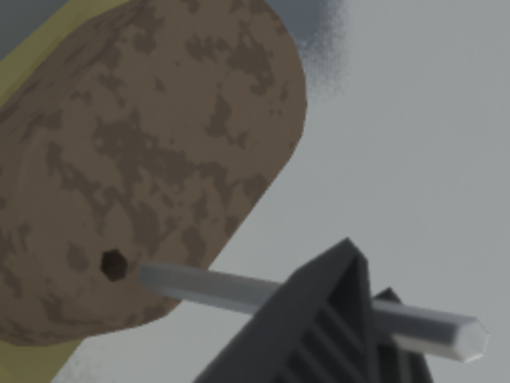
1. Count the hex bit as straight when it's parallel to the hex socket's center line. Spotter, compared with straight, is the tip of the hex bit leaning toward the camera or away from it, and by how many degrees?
Away from the camera, 16°
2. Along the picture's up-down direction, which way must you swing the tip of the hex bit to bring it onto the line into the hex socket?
Downward
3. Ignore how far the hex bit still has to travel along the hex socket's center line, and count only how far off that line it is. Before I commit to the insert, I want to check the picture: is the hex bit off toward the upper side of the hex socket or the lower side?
It's off toward the lower side in the picture.
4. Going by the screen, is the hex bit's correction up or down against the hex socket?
The correction is up on the screen.
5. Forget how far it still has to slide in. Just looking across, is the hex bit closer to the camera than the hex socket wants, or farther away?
farther away
